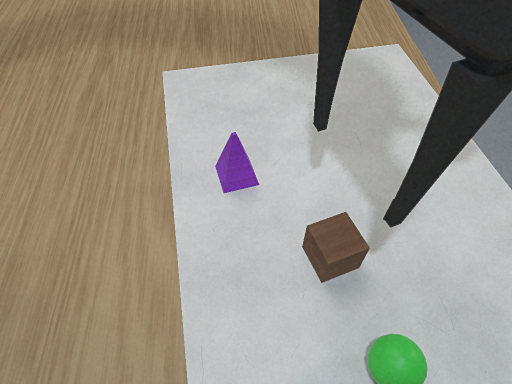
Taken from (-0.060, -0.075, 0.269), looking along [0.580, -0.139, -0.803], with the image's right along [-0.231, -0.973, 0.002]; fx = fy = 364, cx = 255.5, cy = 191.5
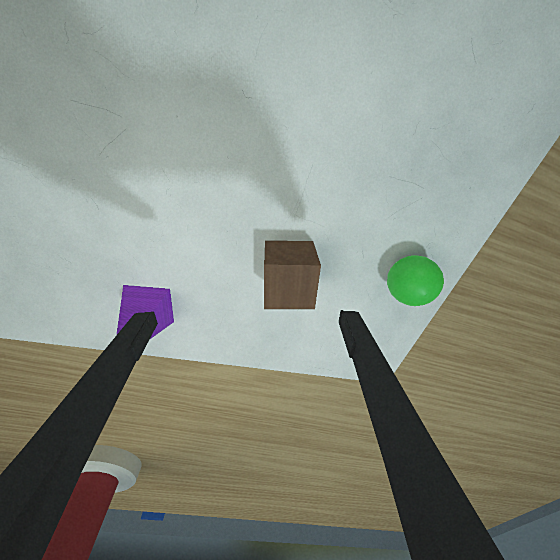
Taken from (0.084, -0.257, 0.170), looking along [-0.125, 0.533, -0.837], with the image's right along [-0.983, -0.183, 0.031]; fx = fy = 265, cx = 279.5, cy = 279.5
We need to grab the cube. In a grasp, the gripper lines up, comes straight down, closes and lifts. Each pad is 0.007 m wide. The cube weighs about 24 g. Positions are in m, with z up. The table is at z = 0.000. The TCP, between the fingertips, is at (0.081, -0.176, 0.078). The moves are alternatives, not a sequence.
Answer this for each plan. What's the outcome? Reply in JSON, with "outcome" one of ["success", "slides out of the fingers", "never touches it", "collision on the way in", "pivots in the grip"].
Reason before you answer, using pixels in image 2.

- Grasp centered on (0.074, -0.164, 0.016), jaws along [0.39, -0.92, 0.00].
Open fingertips: (246, 212) and (276, 315)
Their height above the table: 0.016 m
Way in: clear.
The fingers overlap it by 0.018 m from their tips.
They meet a corner or a slope.
That's too steep for friction to hold.
Answer: {"outcome": "slides out of the fingers"}

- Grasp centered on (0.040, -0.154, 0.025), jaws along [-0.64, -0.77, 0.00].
Open fingertips: (263, 326) and (361, 262)
Their height above the table: 0.025 m
Way in: clear.
The fingers overlap it by 0.009 m from their tips.
They meet a corner or a slope.
That's too steep for friction to hold.
Answer: {"outcome": "slides out of the fingers"}

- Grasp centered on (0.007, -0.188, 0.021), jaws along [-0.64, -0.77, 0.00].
Open fingertips: (318, 292) and (432, 218)
Their height above the table: 0.021 m
Way in: a finger hits the cube at (315, 301).
Answer: {"outcome": "collision on the way in"}

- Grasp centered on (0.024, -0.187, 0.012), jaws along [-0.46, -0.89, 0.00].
Open fingertips: (301, 290) and (390, 200)
Their height above the table: 0.012 m
Way in: a finger hits the cube at (299, 307).
Answer: {"outcome": "collision on the way in"}
